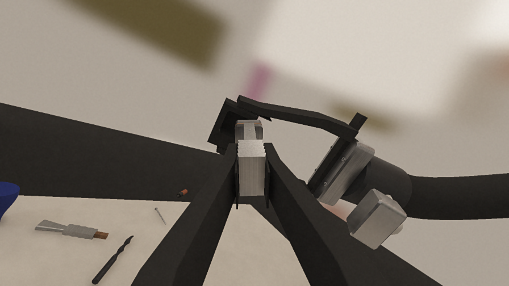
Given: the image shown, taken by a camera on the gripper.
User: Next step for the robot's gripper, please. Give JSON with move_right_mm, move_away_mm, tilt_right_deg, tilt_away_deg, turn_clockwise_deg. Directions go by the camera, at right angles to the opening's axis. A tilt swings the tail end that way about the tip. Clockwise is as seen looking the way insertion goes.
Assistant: {"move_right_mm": -12.4, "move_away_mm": -1.5, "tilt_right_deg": 0, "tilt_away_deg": 0, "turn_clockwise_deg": 26}
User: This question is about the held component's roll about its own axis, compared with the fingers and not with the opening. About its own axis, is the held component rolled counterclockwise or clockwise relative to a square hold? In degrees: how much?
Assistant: 0.0°
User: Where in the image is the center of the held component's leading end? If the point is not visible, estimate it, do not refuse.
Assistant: [248, 131]
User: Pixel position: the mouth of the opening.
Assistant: [234, 126]
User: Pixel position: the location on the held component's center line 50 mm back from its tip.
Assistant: [250, 158]
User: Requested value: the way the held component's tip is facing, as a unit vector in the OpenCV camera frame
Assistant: [-0.05, -0.40, 0.91]
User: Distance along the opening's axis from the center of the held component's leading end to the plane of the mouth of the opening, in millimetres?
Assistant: Can't tell exactly from this far: about 0 to 19 mm. A closer look would help.
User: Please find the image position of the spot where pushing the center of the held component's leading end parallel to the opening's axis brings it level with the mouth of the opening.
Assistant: [248, 127]
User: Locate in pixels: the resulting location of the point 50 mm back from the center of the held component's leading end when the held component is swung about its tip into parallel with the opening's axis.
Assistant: [250, 158]
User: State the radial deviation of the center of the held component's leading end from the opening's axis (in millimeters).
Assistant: 12.5 mm
